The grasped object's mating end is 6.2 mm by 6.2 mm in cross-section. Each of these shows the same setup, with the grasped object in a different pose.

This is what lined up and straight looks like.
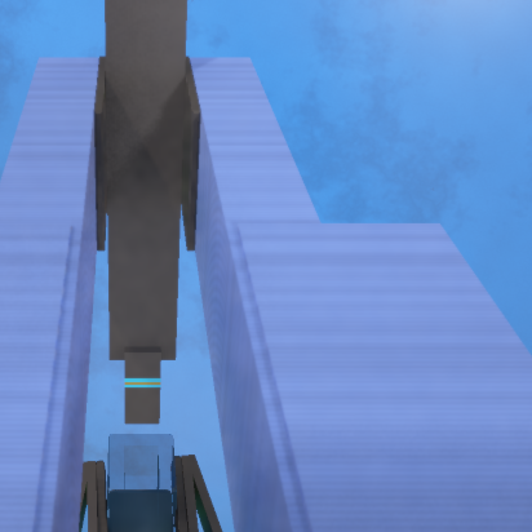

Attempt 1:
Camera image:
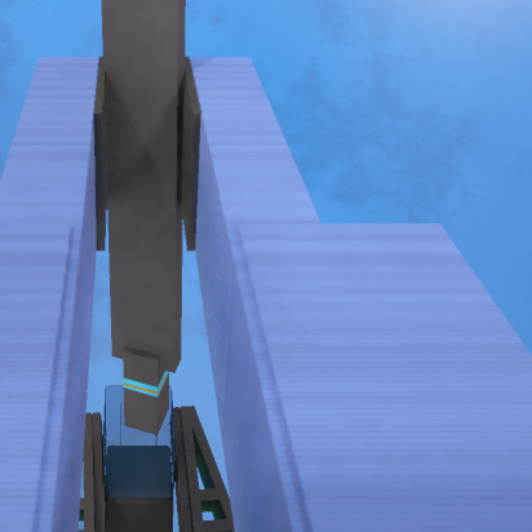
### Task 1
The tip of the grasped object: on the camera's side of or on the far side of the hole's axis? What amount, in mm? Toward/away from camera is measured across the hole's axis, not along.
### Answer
2.2 mm to the camera's side

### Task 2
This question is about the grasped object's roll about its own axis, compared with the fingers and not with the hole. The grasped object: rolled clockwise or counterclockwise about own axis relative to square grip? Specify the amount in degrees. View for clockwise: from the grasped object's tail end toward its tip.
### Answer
21 deg clockwise

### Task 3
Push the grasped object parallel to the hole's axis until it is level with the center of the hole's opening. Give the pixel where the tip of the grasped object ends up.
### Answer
(146, 419)
